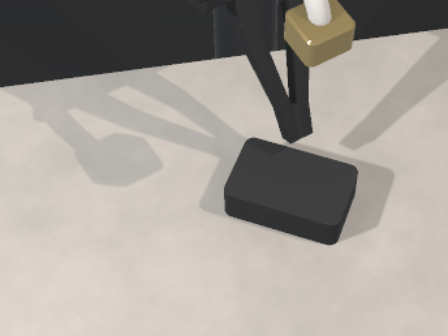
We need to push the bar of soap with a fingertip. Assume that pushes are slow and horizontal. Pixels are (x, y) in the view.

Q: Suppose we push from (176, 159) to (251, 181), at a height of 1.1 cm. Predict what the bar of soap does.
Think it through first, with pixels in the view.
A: In the view, it goes mostly right.
The center of mass is at (291, 190).
The push's line passes through the center of mass.
Pushing right, through the center of mass, slides it with almost no turn.
Answer: It slides along with almost no turn.
